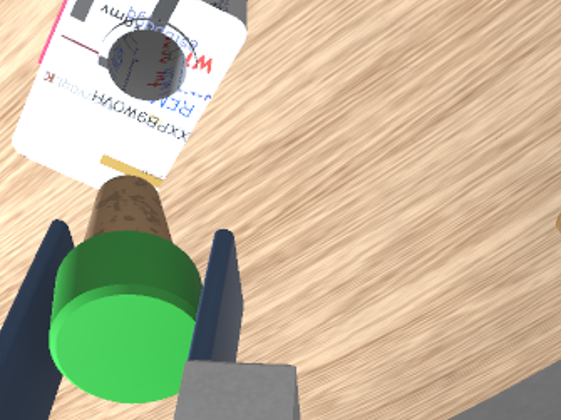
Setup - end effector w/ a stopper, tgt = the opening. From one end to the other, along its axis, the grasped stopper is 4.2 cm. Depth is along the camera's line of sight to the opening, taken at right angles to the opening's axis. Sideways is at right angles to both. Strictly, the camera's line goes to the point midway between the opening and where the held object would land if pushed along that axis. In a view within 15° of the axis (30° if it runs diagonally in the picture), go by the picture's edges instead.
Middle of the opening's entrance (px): (146, 66)
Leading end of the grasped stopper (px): (128, 204)
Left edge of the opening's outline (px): (107, 55)
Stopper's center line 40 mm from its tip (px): (131, 345)
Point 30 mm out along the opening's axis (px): (123, 151)
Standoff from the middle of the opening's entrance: 24 mm
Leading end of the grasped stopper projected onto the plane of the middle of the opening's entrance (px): (143, 133)
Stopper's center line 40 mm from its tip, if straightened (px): (96, 375)
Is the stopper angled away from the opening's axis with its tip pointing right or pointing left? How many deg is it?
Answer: Left, 6 degrees
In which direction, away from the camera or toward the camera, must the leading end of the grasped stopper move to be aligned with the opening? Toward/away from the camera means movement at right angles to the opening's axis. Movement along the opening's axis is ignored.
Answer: Toward
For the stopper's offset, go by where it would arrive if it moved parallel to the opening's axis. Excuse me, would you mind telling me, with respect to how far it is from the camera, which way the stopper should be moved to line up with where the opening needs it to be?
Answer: Nearer the camera
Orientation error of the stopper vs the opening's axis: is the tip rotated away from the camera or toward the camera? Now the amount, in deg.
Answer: Away, 12 degrees
